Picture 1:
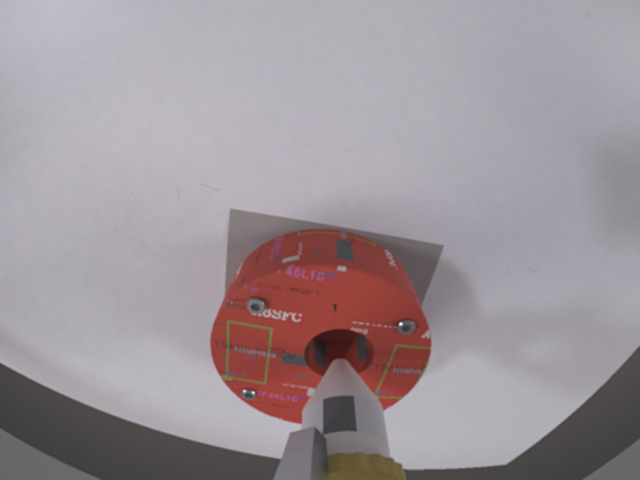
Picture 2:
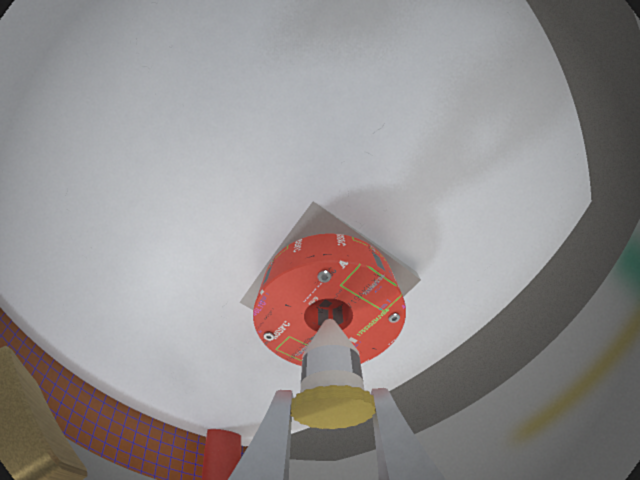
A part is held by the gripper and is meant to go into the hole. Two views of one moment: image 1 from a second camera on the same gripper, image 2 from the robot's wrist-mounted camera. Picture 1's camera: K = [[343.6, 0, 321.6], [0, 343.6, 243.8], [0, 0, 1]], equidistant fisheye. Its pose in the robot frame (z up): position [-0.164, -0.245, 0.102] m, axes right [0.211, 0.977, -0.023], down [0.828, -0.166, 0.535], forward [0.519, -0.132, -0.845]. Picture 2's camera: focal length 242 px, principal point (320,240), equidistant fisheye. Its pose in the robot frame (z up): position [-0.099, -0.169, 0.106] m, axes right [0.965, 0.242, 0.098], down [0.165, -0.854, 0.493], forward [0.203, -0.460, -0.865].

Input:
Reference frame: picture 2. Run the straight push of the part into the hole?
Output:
Yes. It's lined up and straight, so slide it straight in.
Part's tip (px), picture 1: (340,364)
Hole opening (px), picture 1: (339,355)
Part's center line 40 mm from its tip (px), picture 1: (345,457)
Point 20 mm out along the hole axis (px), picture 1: (341,395)
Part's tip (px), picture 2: (329,323)
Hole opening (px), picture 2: (328,317)
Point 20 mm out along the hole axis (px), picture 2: (329,345)
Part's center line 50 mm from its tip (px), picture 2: (333,409)
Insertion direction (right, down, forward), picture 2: [0.00, -0.43, 0.90]
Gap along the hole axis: 4.9 mm
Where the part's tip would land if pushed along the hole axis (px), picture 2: (329,317)
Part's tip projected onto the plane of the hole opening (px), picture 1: (339,356)
